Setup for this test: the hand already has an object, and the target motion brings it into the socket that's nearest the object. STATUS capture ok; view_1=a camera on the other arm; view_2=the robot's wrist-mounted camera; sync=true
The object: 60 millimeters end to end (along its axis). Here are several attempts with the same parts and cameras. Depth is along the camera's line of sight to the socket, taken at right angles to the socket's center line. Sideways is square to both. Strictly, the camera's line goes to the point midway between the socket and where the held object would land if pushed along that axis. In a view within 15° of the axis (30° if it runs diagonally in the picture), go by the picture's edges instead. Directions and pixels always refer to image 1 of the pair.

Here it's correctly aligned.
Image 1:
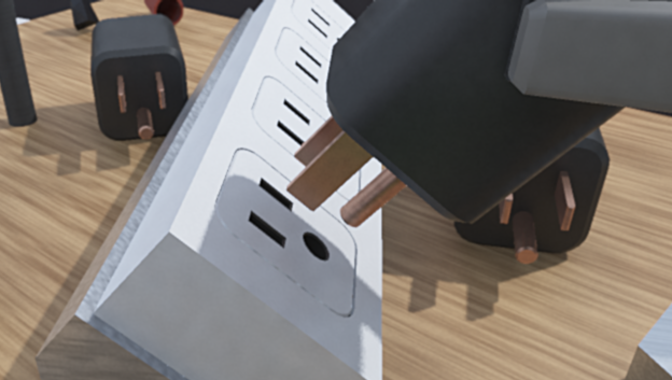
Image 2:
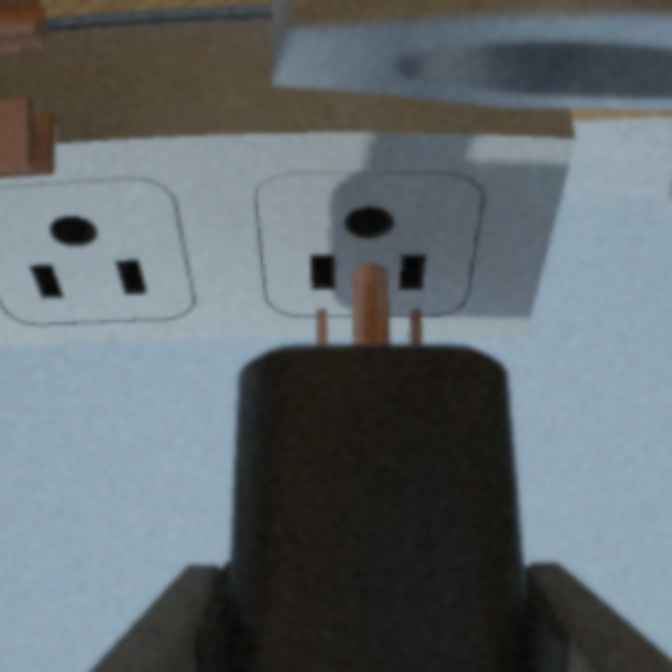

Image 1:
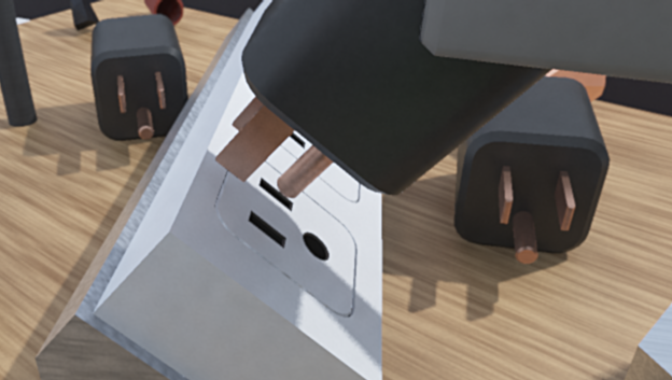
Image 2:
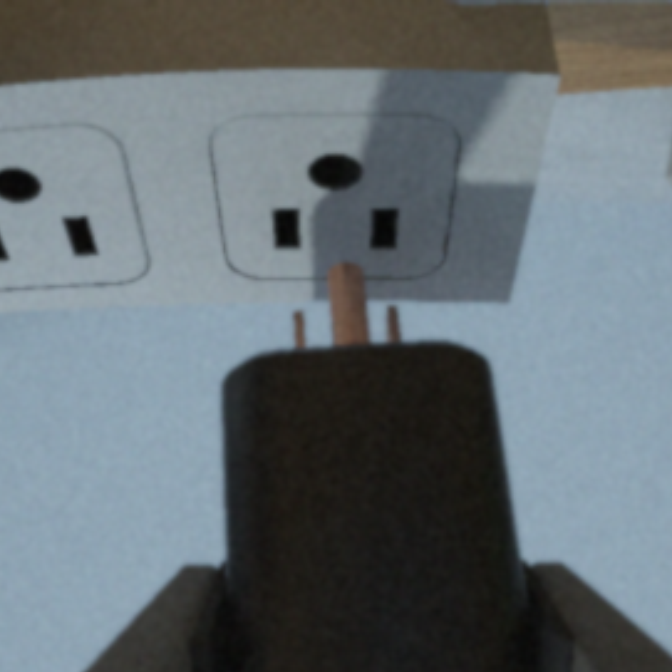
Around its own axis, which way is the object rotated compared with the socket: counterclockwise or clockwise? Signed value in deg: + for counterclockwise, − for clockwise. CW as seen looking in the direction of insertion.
0

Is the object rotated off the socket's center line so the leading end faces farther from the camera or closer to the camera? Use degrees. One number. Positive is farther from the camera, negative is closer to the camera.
4

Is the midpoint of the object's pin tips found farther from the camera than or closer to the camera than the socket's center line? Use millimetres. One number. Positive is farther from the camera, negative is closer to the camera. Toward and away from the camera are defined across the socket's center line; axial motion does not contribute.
-4.7

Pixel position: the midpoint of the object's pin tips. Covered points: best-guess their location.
(259, 169)

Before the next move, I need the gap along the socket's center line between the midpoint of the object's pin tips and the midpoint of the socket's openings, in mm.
5.7 mm

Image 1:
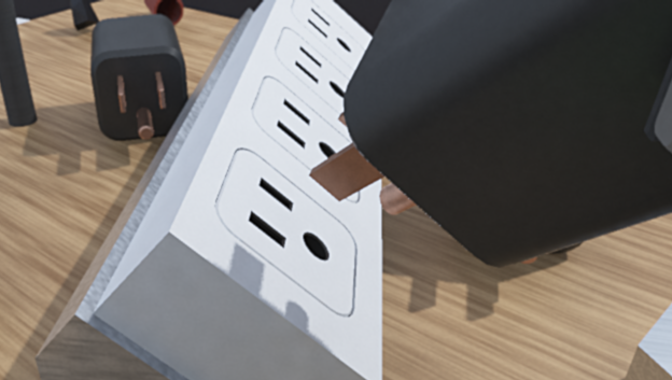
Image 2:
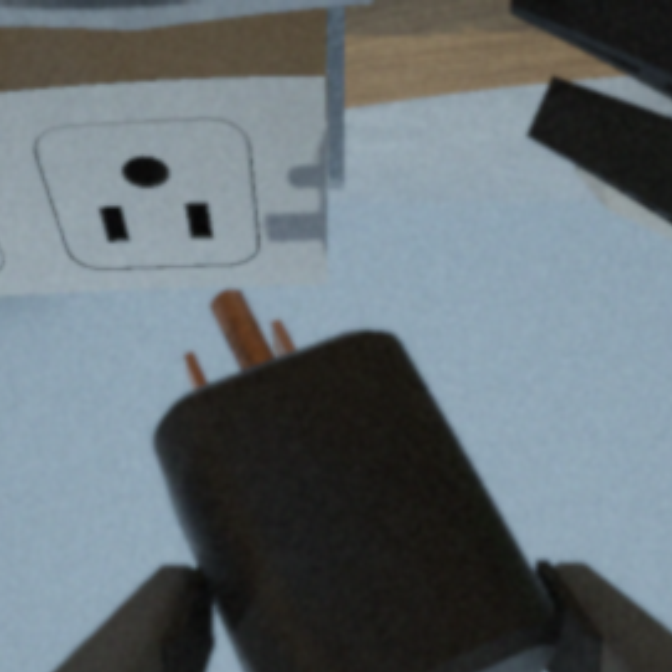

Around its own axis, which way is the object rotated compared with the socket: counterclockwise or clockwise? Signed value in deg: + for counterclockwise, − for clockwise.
0

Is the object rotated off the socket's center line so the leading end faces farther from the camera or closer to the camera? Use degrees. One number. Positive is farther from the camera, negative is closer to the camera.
23

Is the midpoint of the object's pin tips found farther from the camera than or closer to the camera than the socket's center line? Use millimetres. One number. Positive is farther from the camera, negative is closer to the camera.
-12.4

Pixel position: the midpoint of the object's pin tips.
(362, 178)

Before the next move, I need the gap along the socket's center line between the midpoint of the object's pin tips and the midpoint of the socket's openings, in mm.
21.0 mm

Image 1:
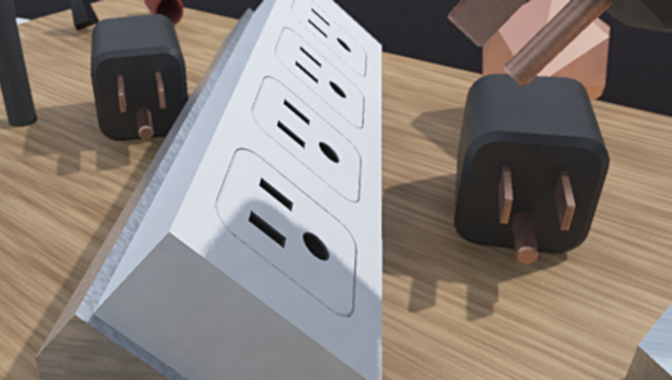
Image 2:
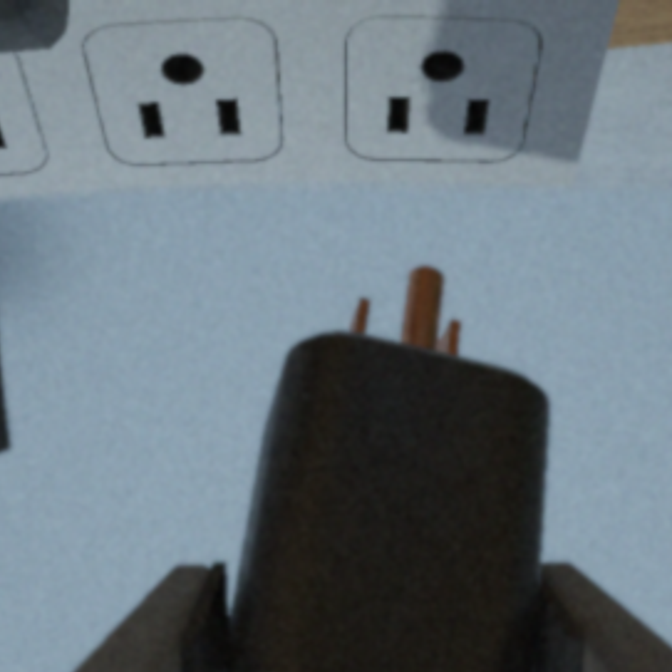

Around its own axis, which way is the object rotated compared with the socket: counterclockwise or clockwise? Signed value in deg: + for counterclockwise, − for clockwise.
-12

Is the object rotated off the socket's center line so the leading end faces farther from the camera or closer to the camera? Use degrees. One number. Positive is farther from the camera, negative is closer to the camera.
-7

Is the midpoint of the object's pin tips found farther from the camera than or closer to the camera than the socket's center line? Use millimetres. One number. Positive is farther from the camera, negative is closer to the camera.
6.2

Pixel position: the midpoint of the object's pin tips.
(485, 53)

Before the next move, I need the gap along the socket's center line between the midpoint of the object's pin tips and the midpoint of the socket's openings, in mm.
43.4 mm

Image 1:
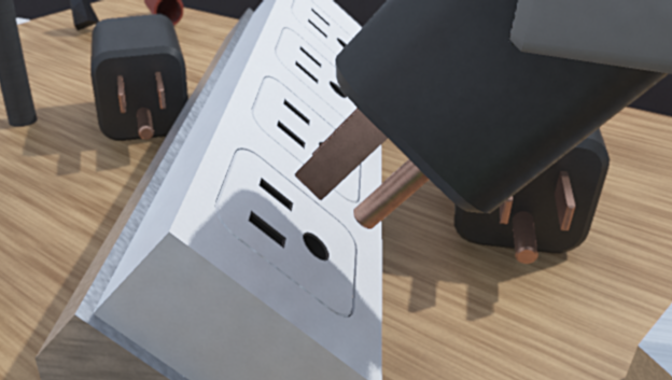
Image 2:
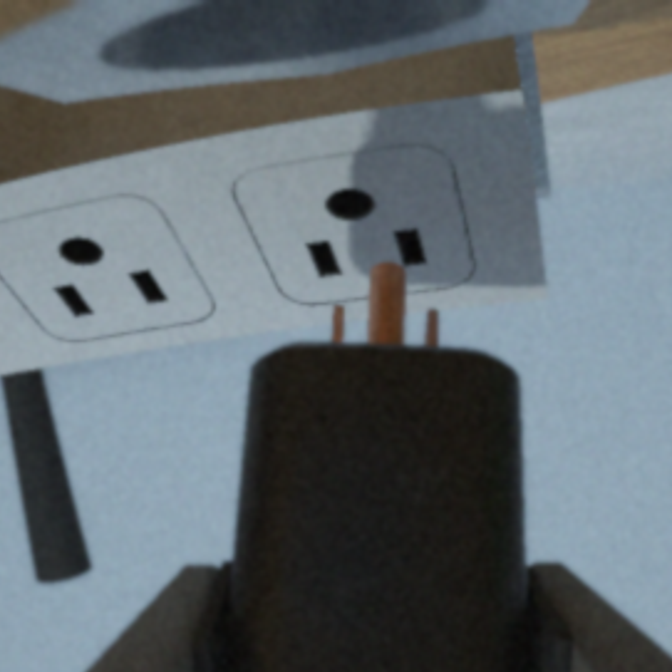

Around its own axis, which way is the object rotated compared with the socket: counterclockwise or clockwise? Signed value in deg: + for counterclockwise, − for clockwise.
-13

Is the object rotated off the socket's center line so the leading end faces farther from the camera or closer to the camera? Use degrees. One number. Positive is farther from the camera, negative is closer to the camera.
-2

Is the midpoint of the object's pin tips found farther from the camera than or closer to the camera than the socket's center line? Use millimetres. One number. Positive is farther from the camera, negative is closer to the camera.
-3.5

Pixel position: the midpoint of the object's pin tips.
(336, 196)

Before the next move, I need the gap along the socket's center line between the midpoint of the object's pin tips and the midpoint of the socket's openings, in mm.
12.1 mm

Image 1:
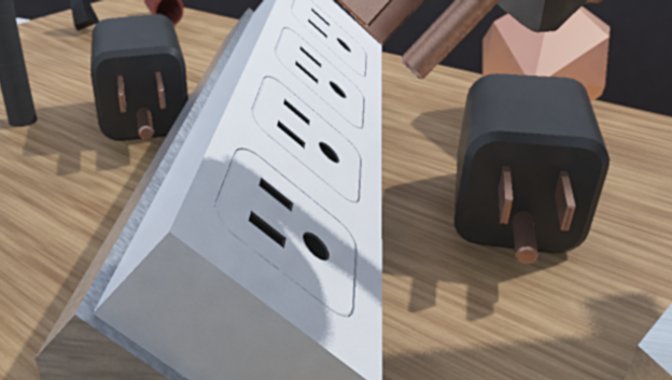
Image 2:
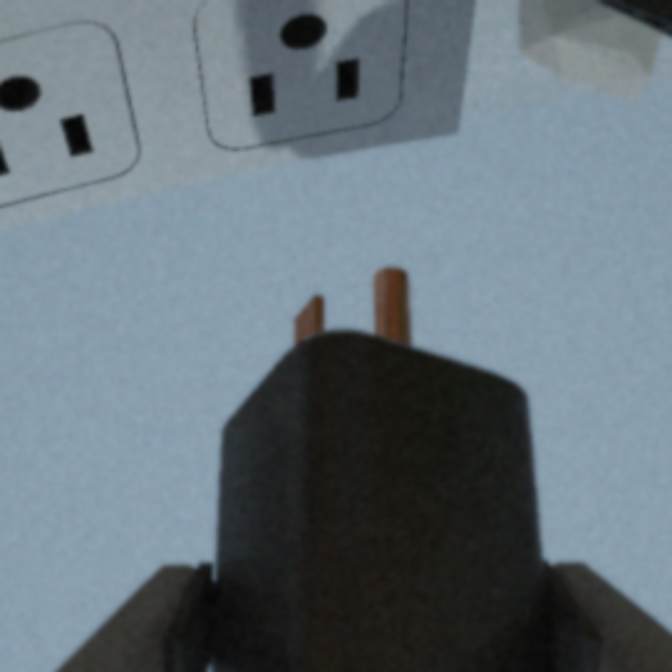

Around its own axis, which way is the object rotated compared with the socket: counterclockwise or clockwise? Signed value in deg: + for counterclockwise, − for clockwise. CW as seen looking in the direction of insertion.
-28

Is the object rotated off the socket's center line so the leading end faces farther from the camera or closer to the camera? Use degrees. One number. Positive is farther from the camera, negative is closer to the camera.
-14

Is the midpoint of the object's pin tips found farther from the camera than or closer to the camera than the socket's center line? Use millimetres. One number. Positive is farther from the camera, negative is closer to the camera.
-3.6

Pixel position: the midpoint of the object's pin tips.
(383, 45)

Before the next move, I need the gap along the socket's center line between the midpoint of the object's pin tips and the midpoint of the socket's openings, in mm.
35.0 mm
